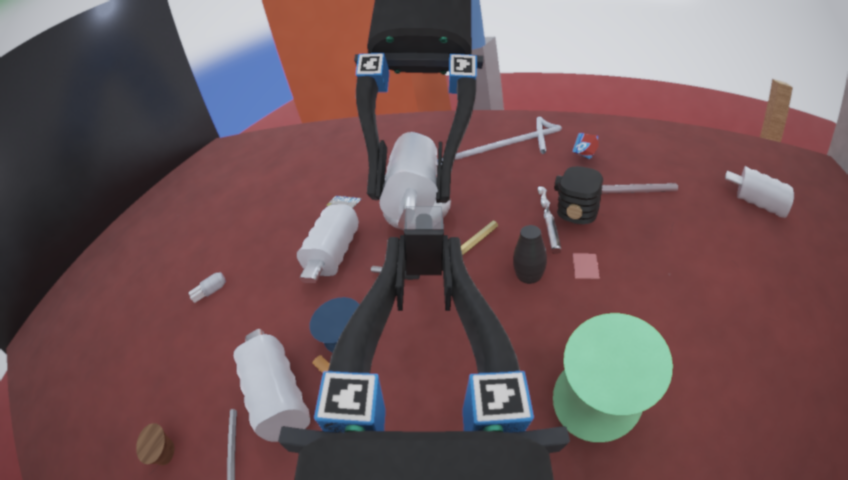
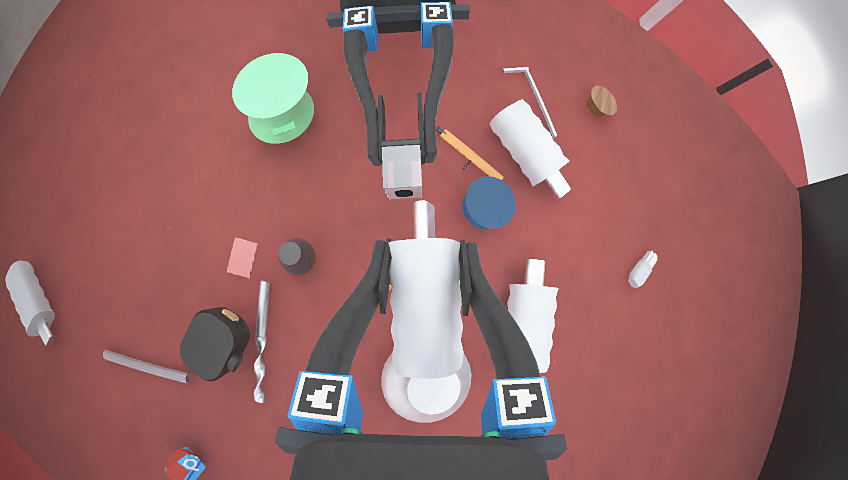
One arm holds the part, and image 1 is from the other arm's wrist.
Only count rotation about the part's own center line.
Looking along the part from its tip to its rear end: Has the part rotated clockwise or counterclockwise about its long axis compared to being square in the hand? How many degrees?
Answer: 21° clockwise

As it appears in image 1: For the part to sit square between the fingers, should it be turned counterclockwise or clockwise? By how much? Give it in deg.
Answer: 21° counterclockwise

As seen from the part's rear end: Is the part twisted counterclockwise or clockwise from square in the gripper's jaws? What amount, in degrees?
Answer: 21° counterclockwise

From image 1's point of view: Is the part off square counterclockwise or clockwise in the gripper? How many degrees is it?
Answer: 21° clockwise

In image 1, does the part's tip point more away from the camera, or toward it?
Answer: Toward
